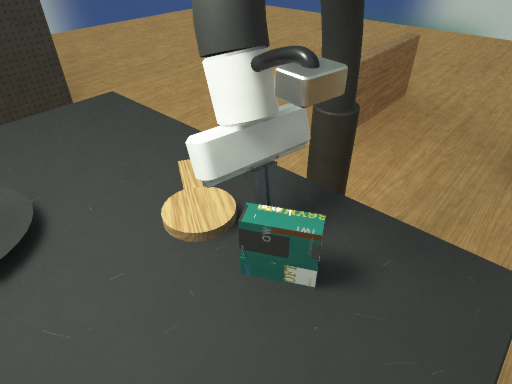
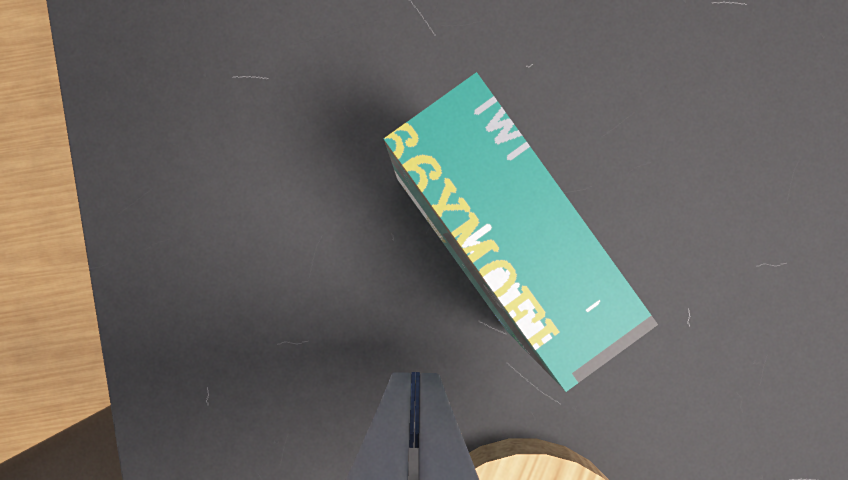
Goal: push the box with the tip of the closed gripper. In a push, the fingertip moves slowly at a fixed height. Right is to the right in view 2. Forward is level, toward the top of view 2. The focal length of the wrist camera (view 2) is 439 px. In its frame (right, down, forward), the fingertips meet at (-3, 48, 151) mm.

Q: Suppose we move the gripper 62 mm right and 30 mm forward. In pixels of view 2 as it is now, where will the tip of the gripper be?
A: (596, 292)

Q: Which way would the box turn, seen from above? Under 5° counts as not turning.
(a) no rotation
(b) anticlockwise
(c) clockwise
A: b

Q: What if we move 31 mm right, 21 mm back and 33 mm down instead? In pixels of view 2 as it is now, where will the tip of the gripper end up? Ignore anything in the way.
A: (490, 402)

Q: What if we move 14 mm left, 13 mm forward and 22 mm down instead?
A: (380, 329)

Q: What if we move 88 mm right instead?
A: (669, 377)

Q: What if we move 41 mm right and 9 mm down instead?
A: (527, 370)

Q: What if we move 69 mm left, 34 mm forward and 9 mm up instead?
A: (201, 281)

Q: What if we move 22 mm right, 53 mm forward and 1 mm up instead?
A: (478, 224)
